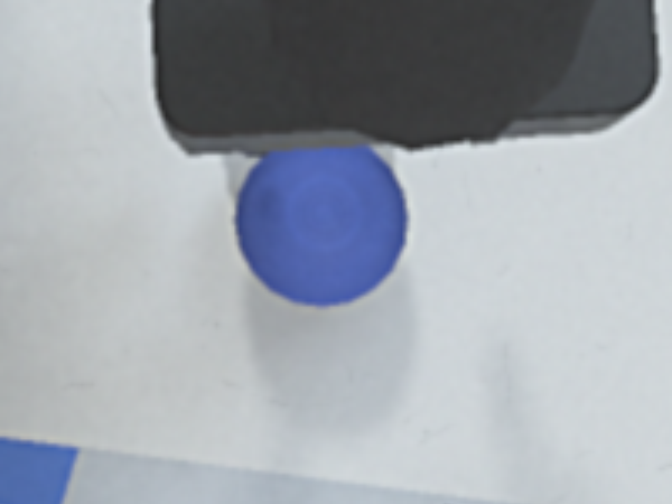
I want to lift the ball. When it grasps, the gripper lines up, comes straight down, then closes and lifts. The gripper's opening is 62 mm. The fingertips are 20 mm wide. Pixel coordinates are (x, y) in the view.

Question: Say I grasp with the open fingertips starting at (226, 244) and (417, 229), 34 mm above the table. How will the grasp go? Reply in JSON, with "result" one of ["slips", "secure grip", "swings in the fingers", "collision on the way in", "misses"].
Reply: {"result": "secure grip"}
